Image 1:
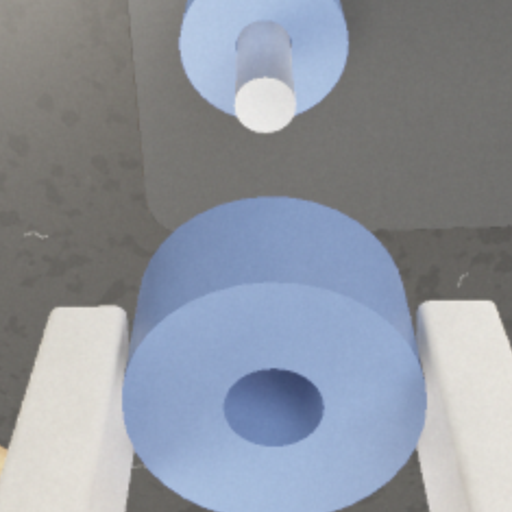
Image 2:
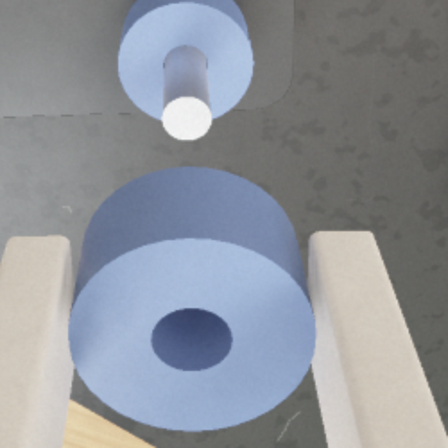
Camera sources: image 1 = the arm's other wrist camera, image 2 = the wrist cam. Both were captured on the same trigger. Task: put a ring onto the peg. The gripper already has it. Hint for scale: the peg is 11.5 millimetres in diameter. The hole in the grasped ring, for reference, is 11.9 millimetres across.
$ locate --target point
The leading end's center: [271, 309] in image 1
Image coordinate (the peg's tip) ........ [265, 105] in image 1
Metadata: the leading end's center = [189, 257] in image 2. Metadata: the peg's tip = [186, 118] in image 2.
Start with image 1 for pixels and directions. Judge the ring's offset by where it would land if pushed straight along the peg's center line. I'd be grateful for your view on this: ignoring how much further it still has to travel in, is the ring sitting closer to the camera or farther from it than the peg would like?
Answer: farther
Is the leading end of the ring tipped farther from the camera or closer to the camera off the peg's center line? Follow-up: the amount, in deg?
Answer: 0 degrees
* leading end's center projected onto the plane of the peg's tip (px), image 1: [266, 125]
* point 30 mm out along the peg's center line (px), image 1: [267, 193]
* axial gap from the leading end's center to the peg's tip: 52.5 mm
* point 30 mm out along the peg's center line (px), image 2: [189, 197]
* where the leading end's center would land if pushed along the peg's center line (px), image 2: [185, 103]
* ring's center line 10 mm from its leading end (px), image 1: [272, 362]
